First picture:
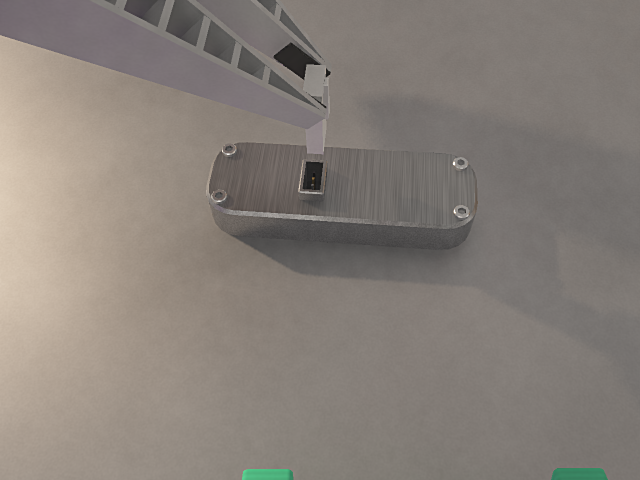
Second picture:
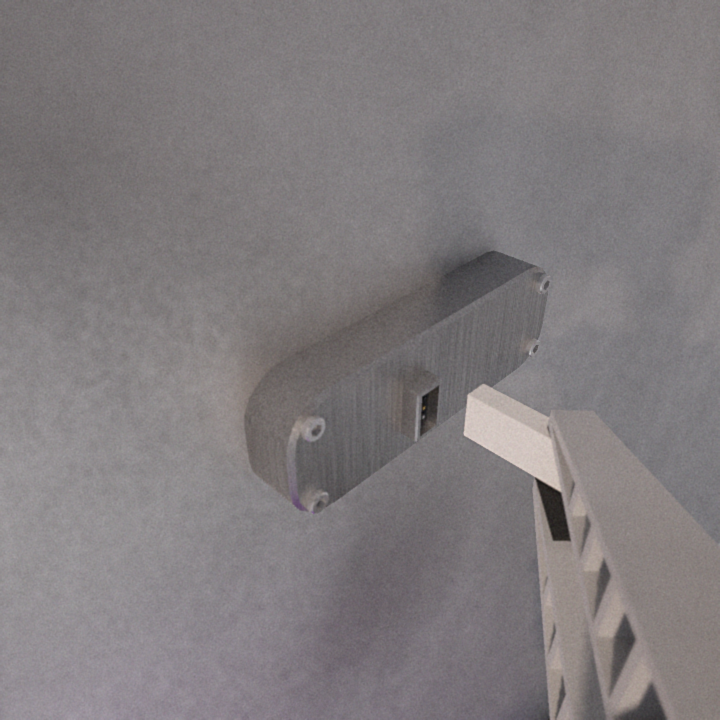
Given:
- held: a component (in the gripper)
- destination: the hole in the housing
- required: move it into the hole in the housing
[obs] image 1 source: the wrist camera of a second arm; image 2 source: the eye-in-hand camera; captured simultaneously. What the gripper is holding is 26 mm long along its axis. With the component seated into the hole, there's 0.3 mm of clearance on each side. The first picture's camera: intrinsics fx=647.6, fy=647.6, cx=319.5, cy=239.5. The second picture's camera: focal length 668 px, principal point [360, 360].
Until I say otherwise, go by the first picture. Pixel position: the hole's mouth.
[313, 175]
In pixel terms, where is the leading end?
[316, 141]
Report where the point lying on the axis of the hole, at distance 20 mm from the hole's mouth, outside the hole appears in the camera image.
[310, 134]
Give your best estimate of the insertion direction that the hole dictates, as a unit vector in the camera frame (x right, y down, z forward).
[0.02, 0.52, 0.85]
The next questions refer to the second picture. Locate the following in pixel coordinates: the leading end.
[472, 409]
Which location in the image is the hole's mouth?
[429, 411]
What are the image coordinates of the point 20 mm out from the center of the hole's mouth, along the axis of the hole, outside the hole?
[506, 456]
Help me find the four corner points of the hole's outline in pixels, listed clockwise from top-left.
[422, 396], [439, 384], [436, 424], [419, 436]
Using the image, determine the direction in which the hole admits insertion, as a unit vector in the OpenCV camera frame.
[-0.71, -0.40, 0.58]
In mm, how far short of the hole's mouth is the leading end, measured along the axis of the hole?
10 mm
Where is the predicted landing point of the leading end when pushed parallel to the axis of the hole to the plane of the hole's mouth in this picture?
[433, 387]
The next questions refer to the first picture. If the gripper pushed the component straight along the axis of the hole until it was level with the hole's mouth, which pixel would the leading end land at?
[317, 161]
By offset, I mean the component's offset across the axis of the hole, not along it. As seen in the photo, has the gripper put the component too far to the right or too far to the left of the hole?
It has put it too far to the right.
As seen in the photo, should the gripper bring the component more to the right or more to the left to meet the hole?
It should bring it more to the left.
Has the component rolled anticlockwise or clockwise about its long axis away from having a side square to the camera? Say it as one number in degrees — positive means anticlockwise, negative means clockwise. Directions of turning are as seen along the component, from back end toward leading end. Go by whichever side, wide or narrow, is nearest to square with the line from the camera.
-8
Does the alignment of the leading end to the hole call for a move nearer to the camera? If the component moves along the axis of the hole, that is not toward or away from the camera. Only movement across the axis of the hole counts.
Yes
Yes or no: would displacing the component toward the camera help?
Yes
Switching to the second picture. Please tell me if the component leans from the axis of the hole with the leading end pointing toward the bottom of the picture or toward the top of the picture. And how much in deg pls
0°
